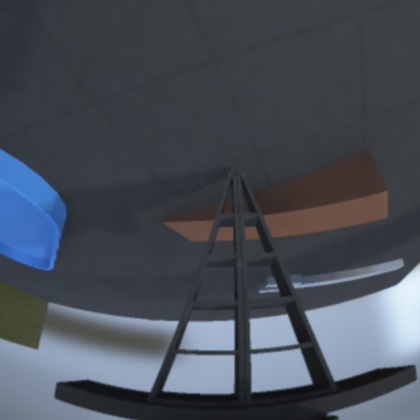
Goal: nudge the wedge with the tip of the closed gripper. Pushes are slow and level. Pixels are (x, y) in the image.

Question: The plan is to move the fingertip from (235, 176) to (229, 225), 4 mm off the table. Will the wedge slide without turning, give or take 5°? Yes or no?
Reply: No
